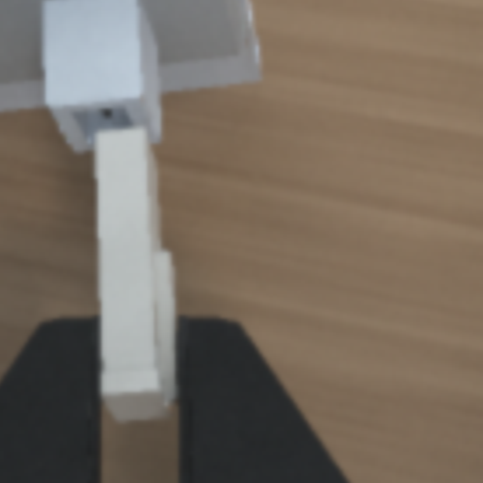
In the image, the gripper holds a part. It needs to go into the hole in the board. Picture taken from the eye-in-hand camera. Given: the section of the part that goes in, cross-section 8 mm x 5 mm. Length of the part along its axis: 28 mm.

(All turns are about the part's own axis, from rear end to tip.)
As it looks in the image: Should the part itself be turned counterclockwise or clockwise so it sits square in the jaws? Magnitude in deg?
clockwise, 9°
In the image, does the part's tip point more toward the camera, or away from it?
away
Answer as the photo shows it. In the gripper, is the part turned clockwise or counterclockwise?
counterclockwise
